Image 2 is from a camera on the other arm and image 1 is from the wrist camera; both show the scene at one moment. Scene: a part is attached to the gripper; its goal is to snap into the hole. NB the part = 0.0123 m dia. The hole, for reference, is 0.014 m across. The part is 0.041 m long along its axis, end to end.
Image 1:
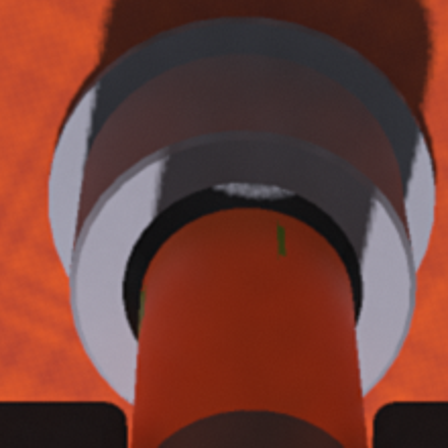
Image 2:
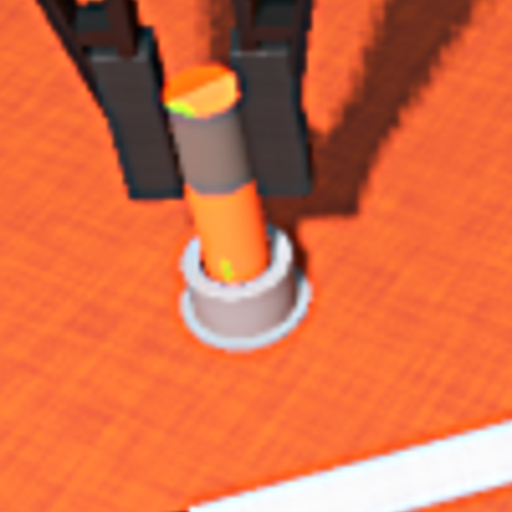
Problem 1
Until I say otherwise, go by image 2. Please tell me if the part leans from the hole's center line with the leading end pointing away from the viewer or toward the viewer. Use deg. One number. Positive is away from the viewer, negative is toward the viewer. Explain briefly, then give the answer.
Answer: Leading end at (237, 258)
30 mm back along its center line: (212, 139)
If it were straight, that would be at (212, 139)
The difference has a component of 0.2 px away from the viewer
At about 3.95 px/mm, that's 0.2 / 3.95 = 0.1 mm
Its back end leans asin(0.1 / 30) = 0° that way
So: 0
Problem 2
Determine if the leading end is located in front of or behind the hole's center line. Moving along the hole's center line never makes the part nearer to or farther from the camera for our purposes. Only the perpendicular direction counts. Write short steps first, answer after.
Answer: Image 2: leading end at (237, 258), hole at (236, 256)
Image 1: leading end at (246, 304), hole at (242, 292)
Let g be the gap along the axis, d the offset away from image 2's camera, and s the offset to the right in image 2
s ≈ 0.1 mm
In image 2 it looks -0.4 mm out along the axis: 0.69 g + 0.72 d = -0.4
In image 1 it looks 0.7 mm out along the axis: 0.47 g - 0.86 d - 0.18 s = 0.7
Solving: g = 0.2 mm, d = -0.7 mm
So: in front
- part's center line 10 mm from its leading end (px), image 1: (248, 393)
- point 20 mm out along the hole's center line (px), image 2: (220, 179)
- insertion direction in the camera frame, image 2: [-0.01, 0.66, 0.75]
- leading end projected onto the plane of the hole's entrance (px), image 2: (237, 259)
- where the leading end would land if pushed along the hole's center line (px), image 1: (246, 302)
